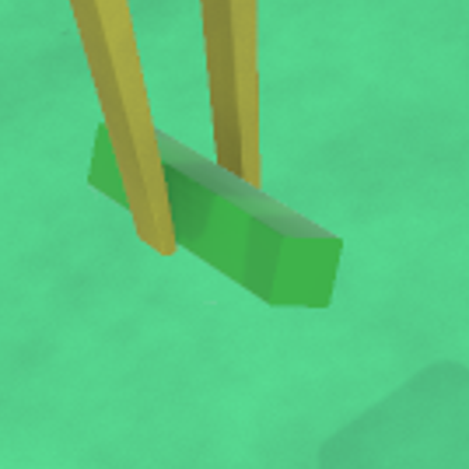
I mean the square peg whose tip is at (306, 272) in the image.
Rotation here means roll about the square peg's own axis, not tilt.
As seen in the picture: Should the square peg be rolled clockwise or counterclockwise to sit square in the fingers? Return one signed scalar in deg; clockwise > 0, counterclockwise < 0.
-23
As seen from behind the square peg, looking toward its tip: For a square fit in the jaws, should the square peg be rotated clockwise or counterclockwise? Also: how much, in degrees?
23 degrees clockwise
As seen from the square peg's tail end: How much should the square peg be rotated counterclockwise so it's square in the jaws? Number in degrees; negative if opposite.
-23
